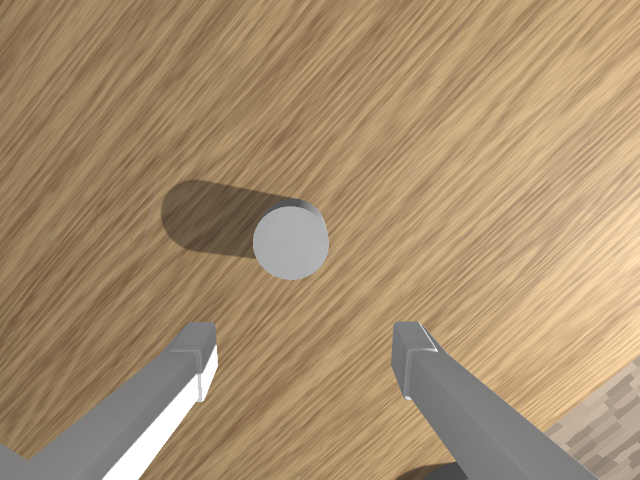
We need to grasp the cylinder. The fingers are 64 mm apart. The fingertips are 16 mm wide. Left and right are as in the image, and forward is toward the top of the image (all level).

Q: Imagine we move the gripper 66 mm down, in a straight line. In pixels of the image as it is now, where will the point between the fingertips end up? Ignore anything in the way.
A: (305, 282)

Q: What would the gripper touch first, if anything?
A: Nothing

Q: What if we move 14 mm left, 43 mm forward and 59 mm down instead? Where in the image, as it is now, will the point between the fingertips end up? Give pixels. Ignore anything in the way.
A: (276, 204)

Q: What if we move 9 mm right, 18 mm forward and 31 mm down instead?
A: (326, 271)

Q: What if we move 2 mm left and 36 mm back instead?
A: (301, 428)

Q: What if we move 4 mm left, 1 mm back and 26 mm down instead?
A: (296, 315)

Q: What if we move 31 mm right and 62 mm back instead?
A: (383, 479)

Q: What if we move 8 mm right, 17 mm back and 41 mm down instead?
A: (321, 332)

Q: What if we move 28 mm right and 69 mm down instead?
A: (357, 279)
